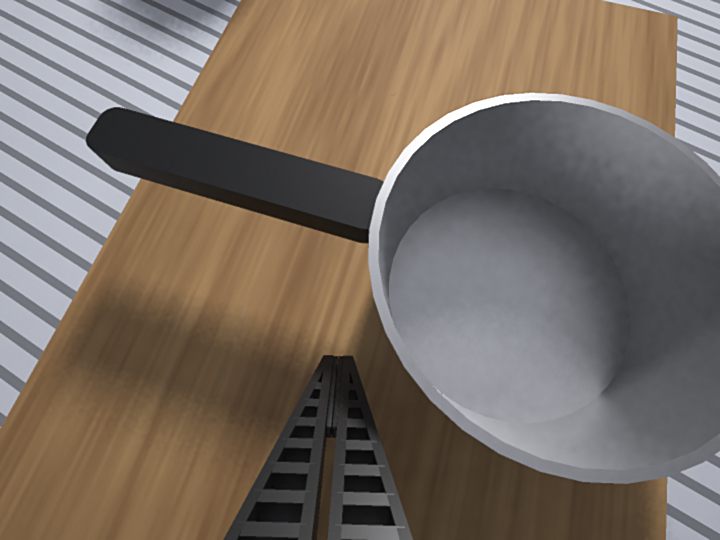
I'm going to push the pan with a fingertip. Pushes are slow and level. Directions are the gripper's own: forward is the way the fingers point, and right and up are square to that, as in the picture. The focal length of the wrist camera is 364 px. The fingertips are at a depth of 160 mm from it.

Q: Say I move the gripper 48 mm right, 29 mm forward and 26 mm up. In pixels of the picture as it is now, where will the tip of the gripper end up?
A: [443, 278]

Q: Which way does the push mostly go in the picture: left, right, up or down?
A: right

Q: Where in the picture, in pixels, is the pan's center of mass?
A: [507, 278]

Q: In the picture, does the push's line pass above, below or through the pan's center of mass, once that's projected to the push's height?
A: Above it

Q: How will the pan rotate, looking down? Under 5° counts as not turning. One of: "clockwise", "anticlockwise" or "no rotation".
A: clockwise

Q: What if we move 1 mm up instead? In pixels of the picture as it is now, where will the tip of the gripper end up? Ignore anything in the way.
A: [338, 358]
